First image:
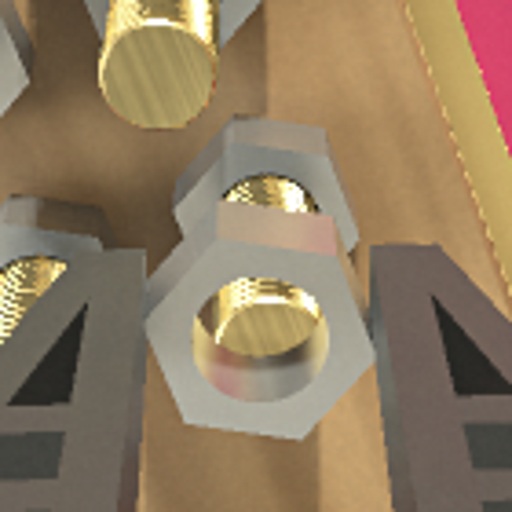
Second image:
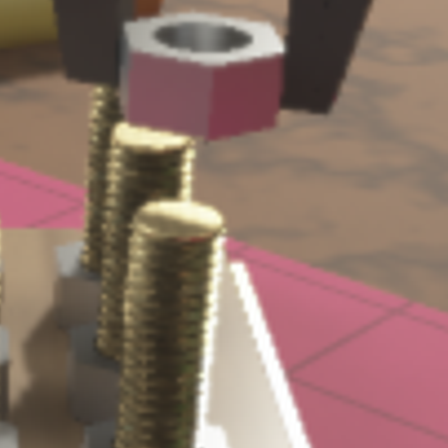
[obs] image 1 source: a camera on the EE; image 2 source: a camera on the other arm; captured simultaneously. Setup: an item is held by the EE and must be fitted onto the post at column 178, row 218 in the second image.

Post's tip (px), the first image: [270, 349]
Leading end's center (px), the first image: [259, 296]
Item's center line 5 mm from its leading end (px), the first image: [259, 328]
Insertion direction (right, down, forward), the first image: [-0.03, -0.37, 0.93]
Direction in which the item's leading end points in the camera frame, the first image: [-0.02, -0.37, 0.93]
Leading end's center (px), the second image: [195, 113]
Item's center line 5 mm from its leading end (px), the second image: [200, 57]
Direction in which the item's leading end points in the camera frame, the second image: [-0.01, 0.86, 0.51]
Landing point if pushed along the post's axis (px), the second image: [188, 188]
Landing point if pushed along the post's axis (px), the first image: [258, 254]
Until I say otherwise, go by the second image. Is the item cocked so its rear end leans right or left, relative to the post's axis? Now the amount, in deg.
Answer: 0°
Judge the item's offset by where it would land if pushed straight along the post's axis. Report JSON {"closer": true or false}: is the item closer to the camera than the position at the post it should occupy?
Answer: {"closer": false}
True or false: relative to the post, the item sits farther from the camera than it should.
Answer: True
